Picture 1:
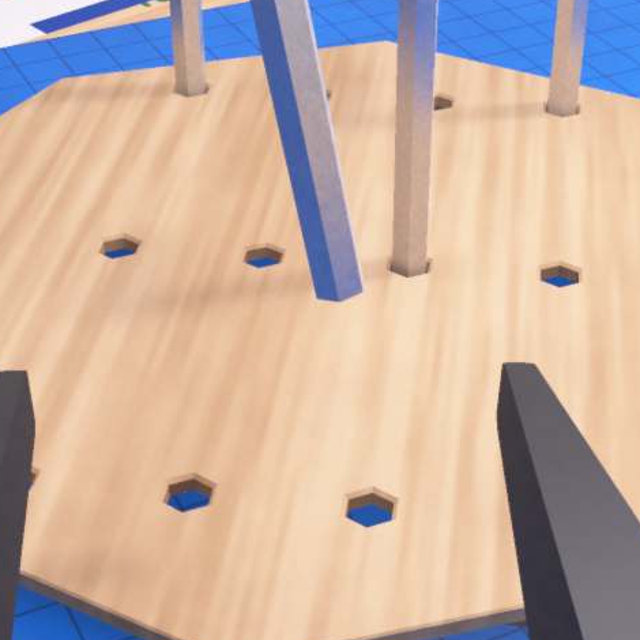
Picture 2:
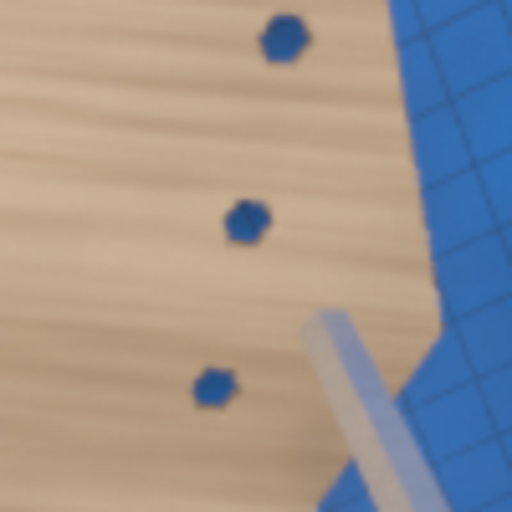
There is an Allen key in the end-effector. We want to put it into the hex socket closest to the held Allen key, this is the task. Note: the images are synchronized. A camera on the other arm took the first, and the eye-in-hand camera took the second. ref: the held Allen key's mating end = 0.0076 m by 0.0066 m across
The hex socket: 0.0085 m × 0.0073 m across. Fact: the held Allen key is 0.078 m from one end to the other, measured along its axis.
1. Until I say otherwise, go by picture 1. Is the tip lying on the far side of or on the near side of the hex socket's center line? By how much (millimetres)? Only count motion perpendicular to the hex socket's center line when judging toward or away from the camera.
far side, 0.4 mm
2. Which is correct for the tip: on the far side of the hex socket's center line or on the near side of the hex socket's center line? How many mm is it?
far side, 0.4 mm
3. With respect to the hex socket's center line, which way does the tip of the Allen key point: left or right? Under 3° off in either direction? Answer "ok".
right
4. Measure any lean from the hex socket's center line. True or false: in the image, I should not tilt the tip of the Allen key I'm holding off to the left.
False
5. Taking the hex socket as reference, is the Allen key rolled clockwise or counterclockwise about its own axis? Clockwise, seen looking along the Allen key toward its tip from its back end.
counterclockwise
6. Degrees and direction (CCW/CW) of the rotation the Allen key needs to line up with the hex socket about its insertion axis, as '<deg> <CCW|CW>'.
6 CW
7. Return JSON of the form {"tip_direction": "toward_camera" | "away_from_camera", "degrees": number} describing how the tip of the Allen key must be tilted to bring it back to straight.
{"tip_direction": "away_from_camera", "degrees": 4}
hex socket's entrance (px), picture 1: (369, 506)
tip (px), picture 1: (340, 291)
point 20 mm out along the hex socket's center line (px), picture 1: (371, 405)
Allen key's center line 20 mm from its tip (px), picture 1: (312, 159)
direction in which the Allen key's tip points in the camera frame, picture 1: [0.18, 0.80, 0.57]
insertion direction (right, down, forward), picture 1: [0.00, 0.77, 0.64]
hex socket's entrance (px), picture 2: (250, 224)
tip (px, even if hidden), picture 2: (325, 329)
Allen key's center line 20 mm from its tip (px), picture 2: (364, 410)
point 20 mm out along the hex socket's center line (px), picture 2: (287, 257)
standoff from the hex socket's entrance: 39.6 mm
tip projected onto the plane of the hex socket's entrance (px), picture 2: (244, 251)
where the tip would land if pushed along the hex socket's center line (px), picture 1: (341, 504)
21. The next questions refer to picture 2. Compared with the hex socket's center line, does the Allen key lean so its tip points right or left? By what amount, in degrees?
right, 4°
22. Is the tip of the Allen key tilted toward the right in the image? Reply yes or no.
yes
